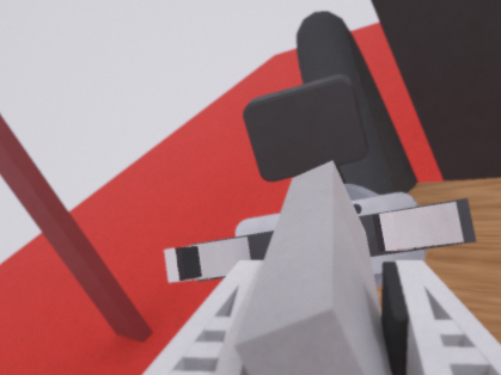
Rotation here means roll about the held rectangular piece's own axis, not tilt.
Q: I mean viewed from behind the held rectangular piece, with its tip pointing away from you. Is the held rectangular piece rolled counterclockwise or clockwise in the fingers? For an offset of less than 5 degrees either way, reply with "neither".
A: counterclockwise

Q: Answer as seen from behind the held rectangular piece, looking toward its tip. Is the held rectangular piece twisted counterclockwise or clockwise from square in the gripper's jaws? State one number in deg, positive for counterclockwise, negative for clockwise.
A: 23

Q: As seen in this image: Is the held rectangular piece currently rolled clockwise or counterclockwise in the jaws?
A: counterclockwise

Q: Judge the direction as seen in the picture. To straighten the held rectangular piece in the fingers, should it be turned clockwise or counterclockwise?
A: clockwise
